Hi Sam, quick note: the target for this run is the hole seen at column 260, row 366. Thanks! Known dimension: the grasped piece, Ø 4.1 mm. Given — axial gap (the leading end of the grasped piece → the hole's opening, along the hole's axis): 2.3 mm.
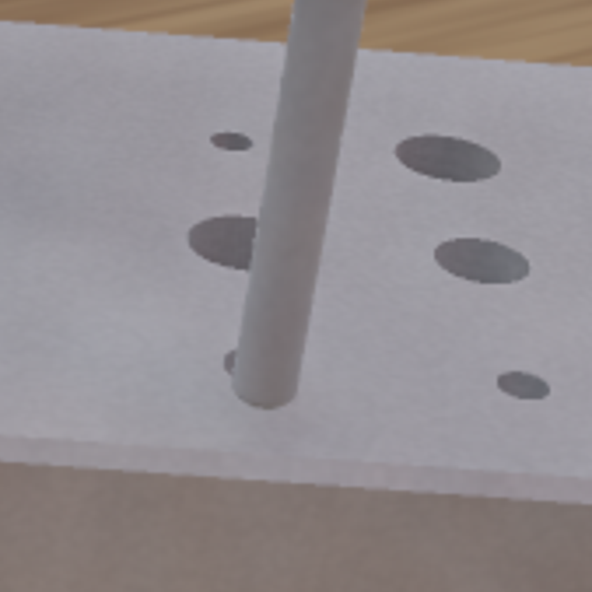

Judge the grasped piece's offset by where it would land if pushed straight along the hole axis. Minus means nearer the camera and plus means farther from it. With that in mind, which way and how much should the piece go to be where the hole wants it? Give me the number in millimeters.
+7.9 mm
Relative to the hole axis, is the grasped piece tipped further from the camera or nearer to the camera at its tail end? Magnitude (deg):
6° further
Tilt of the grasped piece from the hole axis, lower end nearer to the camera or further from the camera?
Nearer
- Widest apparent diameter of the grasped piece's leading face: 44 px
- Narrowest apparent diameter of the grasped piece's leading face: 19 px
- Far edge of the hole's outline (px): [263, 347]
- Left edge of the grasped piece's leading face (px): [240, 395]
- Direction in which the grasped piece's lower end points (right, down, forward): [-0.11, 0.90, 0.41]
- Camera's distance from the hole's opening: 14.0 cm
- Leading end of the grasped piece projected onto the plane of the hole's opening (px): [257, 430]
